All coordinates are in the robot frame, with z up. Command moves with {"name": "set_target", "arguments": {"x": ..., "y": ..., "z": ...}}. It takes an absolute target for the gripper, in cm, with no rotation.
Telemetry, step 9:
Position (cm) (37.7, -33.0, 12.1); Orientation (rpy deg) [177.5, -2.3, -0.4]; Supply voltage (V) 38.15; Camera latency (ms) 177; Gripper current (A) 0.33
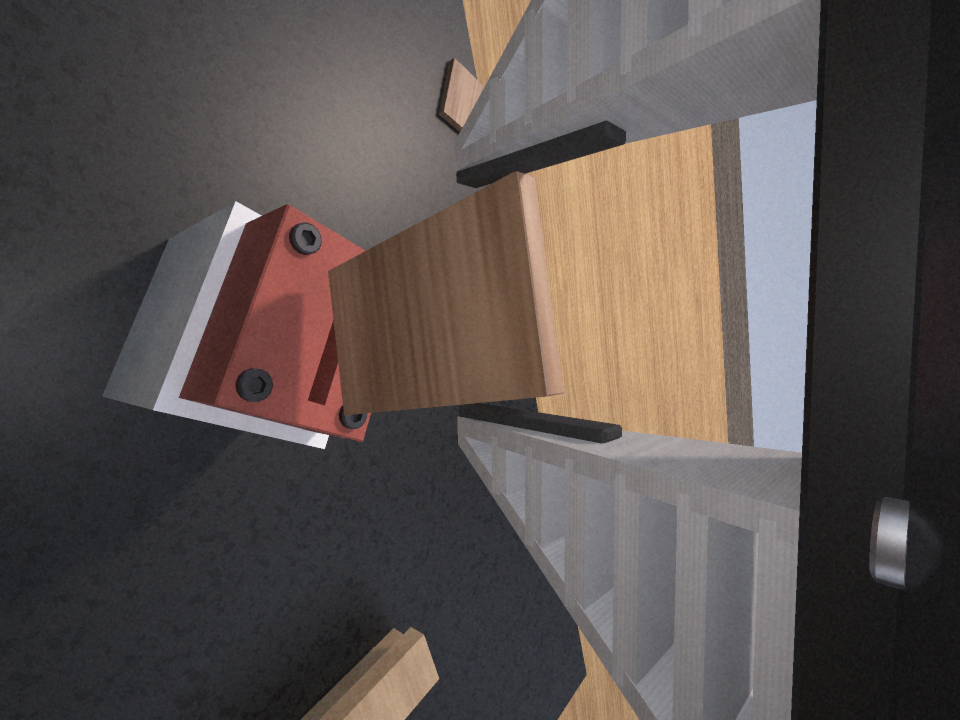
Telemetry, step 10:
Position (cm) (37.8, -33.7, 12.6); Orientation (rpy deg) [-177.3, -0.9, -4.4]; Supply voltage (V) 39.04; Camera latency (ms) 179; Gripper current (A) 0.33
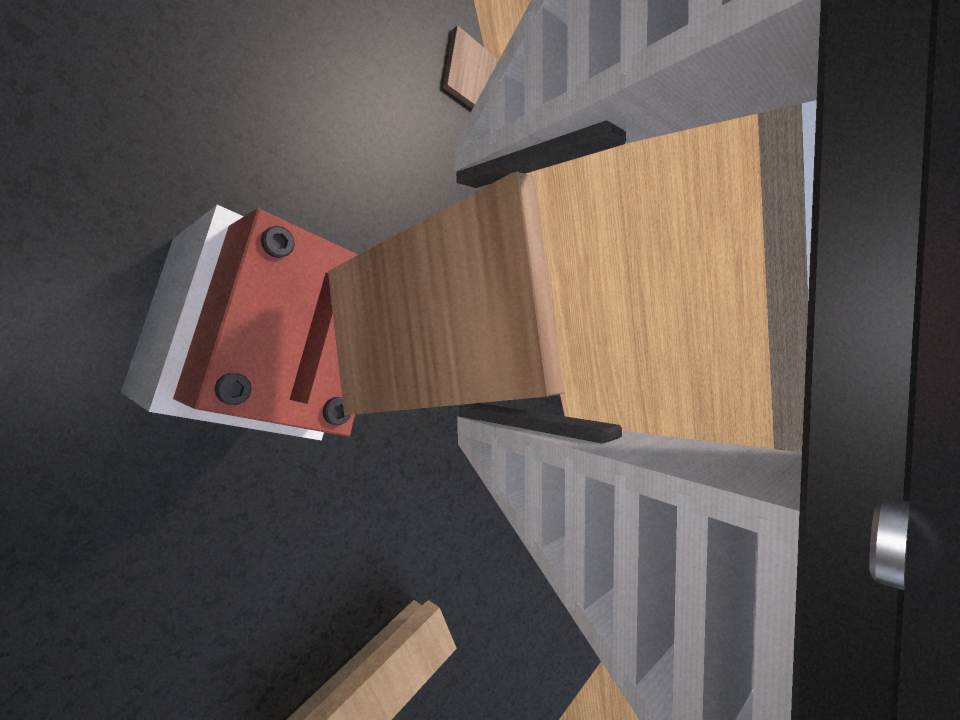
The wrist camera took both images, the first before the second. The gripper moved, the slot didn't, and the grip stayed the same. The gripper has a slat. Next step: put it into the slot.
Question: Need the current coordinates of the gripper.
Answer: (37.8, -33.7, 12.6)
